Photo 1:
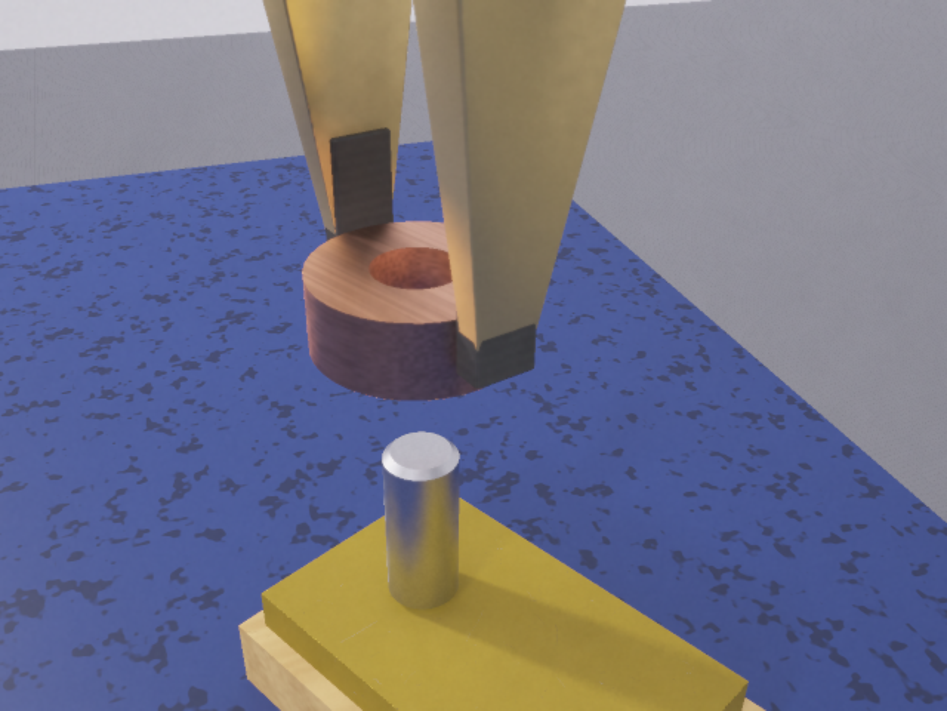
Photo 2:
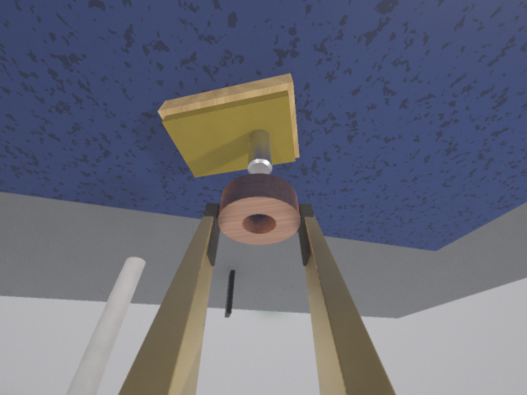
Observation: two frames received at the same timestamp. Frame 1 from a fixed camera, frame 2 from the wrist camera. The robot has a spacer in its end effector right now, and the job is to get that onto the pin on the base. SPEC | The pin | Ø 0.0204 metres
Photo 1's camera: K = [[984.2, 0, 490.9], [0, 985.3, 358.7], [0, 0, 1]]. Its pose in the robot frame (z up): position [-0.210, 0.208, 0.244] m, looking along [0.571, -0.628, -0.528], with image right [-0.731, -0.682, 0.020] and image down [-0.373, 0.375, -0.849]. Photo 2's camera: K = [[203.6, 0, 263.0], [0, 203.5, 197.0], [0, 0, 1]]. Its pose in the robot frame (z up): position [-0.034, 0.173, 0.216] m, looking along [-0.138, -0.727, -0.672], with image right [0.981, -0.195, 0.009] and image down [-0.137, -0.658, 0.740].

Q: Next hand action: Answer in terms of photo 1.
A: It's lined up and straight, so slide it straight on.
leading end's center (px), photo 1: (417, 341)
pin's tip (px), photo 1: (420, 450)
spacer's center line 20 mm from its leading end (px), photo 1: (416, 267)
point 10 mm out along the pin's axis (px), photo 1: (420, 419)
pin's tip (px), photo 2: (259, 170)
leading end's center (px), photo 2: (259, 201)
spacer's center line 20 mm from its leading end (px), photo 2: (259, 224)
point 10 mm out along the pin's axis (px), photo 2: (259, 178)
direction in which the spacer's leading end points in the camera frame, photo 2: [-0.01, -0.74, 0.67]
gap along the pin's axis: 33.8 mm
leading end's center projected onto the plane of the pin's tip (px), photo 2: (259, 170)
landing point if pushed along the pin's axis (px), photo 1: (420, 451)
